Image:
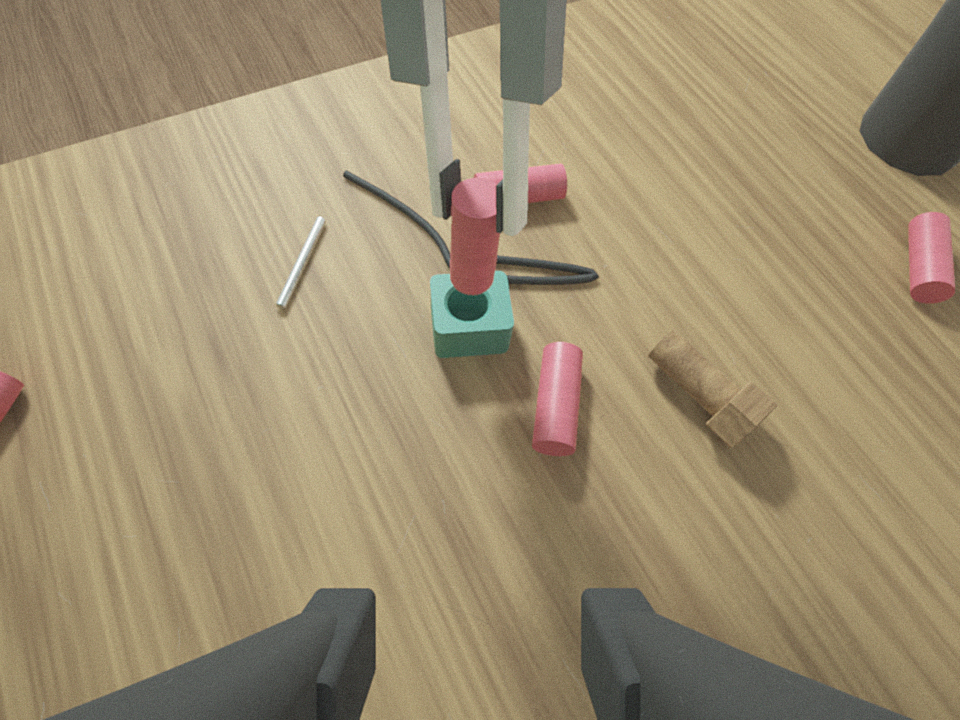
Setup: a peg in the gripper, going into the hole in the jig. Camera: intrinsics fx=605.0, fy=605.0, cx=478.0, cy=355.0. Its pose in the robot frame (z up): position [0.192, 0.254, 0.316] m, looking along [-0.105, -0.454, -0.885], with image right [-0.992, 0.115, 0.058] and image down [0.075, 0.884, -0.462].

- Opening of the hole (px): (467, 302)
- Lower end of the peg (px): (471, 276)
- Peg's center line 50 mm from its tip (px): (477, 211)
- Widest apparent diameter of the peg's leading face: 44 px
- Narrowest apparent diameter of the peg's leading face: 36 px
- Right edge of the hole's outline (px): (488, 303)
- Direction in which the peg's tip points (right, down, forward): [-0.06, 0.46, 0.89]
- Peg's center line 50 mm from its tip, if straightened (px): (477, 211)
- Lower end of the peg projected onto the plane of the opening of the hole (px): (469, 304)
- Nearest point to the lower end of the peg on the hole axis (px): (470, 273)

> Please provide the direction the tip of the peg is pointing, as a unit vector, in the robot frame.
[0.00, 0.00, -1.00]

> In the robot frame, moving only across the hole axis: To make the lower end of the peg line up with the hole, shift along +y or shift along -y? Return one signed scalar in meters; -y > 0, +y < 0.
0.0019

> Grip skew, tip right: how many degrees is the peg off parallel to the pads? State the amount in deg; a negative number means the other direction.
-13

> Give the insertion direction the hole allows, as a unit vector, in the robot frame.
[0.00, 0.00, -1.00]
